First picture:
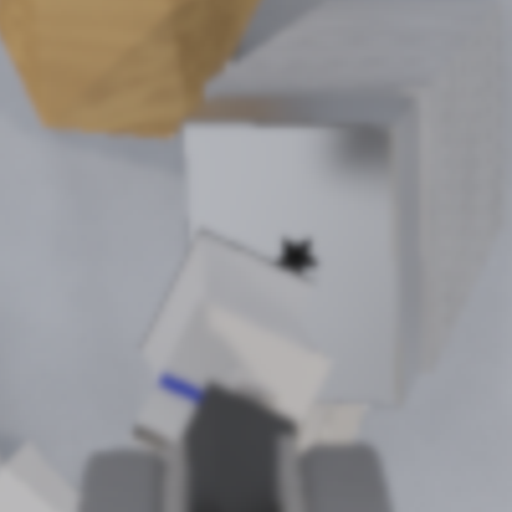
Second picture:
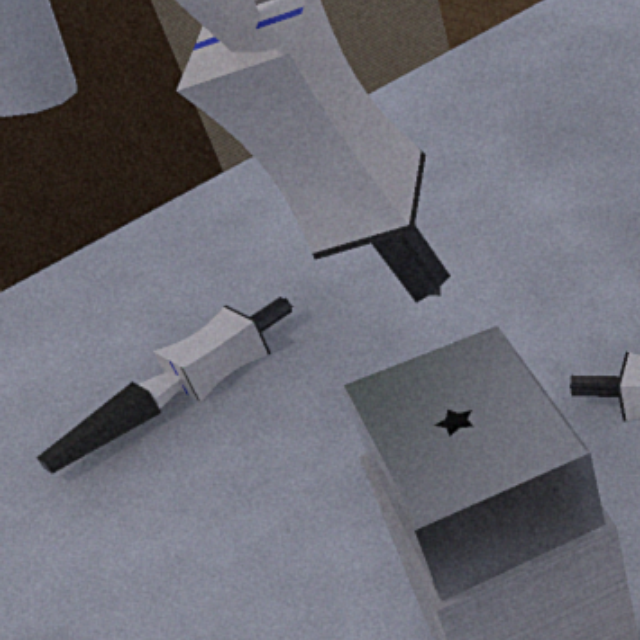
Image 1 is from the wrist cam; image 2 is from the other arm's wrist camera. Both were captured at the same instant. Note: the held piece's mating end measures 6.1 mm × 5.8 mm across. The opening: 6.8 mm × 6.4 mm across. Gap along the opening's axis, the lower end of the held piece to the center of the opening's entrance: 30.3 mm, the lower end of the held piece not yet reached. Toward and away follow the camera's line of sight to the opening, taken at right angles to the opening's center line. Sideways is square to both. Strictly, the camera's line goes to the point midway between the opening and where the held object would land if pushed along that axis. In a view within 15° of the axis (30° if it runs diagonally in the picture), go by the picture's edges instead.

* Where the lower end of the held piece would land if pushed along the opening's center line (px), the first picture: (286, 209)
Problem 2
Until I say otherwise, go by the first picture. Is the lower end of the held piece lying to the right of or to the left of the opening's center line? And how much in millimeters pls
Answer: Left, 1.5 mm
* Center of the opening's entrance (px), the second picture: (455, 421)
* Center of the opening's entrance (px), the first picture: (296, 257)
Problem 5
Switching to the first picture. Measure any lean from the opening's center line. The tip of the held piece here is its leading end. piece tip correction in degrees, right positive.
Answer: 16
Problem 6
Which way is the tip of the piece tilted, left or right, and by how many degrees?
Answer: Left, 16 degrees
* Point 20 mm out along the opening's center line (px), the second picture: (424, 324)
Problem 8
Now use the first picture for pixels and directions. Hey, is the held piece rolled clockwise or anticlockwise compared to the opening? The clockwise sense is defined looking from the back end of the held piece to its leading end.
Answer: Clockwise
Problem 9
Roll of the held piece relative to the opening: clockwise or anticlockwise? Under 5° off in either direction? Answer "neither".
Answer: Clockwise
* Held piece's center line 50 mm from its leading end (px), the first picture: (231, 432)
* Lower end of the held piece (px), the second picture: (430, 287)
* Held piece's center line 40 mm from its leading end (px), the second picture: (256, 46)
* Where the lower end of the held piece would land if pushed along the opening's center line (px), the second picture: (477, 441)
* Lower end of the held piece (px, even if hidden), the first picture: (225, 275)
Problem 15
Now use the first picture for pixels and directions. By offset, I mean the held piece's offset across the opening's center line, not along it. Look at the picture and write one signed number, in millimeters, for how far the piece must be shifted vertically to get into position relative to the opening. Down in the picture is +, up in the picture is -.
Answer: +6.4 mm
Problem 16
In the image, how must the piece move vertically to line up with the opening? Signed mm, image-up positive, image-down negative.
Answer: -6.4 mm
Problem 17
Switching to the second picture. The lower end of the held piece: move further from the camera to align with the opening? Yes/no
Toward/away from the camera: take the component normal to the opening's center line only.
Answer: Yes
